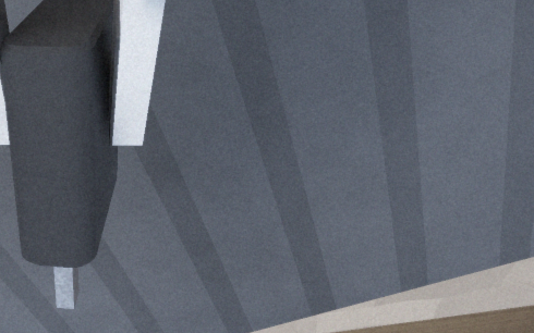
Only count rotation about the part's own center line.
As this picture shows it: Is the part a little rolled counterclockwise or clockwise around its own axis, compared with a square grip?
clockwise
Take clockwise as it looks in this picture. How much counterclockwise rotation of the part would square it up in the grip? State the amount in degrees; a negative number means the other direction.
9.4
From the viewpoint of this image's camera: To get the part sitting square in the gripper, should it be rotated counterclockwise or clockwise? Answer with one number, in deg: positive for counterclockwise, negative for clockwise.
9.4
